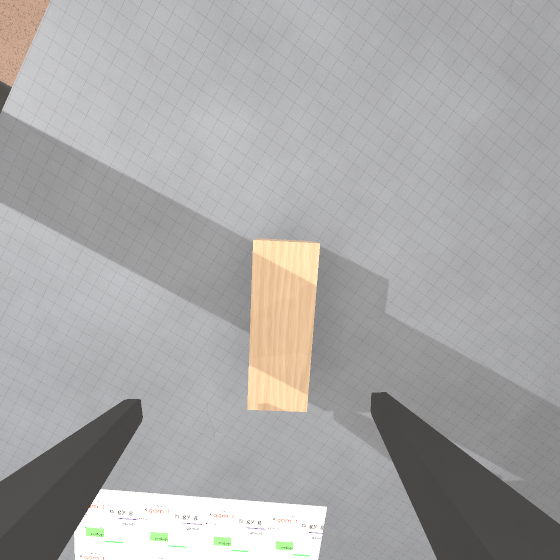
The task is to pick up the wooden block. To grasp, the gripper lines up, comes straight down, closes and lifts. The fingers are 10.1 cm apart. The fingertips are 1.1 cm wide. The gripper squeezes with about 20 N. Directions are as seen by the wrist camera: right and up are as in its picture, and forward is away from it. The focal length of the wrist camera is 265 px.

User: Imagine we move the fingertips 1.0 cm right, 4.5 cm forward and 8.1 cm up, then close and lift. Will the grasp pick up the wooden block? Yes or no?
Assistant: Yes

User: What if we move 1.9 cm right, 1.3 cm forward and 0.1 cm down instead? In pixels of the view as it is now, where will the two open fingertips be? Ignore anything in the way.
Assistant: (194, 398) and (400, 393)

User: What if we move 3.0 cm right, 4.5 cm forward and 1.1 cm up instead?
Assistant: (229, 354) and (394, 350)

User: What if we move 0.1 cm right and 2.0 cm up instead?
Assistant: (144, 363) and (373, 357)

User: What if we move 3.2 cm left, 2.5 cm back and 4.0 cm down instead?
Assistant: (11, 558) and (304, 548)
